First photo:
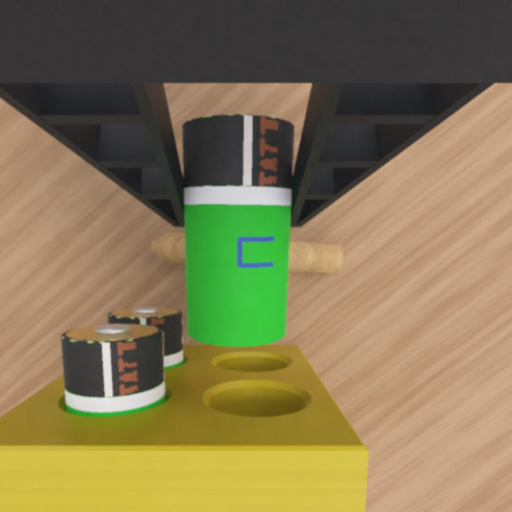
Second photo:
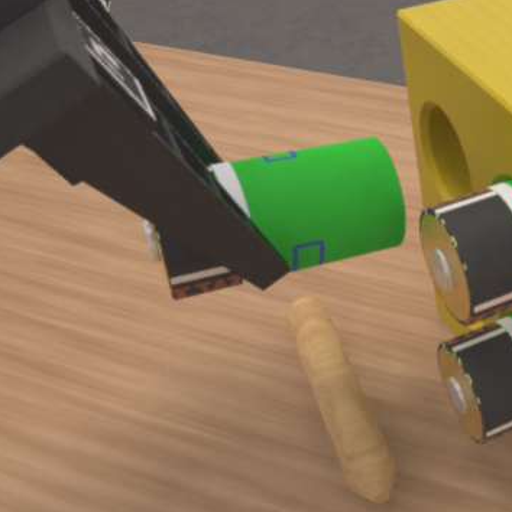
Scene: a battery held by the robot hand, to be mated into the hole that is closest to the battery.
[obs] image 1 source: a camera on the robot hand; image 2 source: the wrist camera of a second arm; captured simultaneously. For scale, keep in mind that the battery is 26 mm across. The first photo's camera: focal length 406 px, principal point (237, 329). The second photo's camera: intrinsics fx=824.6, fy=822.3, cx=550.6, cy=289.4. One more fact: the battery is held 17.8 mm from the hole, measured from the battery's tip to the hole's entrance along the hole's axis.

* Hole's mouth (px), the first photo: (256, 396)
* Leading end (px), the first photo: (236, 332)
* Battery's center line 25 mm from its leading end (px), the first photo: (237, 236)
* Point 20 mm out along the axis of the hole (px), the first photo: (257, 324)
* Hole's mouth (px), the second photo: (445, 160)
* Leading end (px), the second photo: (385, 191)
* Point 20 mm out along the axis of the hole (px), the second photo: (368, 184)
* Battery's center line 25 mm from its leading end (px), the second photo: (277, 214)
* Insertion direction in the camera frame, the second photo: [0.86, -0.34, 0.38]
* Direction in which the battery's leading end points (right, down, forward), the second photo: [0.86, -0.25, 0.44]
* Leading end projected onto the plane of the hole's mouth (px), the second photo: (454, 170)
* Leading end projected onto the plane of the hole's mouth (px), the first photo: (236, 396)

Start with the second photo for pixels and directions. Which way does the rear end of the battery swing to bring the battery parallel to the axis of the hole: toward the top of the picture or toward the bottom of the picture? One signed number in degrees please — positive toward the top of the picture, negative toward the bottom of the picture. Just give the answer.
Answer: -5

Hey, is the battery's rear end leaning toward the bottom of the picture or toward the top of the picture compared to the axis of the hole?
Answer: Up

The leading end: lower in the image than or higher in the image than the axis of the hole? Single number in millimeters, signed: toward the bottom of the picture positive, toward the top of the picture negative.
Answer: 2.9

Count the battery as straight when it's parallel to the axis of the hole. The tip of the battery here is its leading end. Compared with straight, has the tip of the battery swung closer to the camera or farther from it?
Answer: farther

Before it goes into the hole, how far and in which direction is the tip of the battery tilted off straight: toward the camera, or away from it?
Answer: 3° away from the camera

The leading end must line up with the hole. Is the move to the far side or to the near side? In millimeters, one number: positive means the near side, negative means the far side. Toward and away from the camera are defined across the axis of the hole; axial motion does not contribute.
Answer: -4.7

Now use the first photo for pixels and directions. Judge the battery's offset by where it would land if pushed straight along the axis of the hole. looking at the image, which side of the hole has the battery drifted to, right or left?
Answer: left

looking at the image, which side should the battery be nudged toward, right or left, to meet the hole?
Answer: right
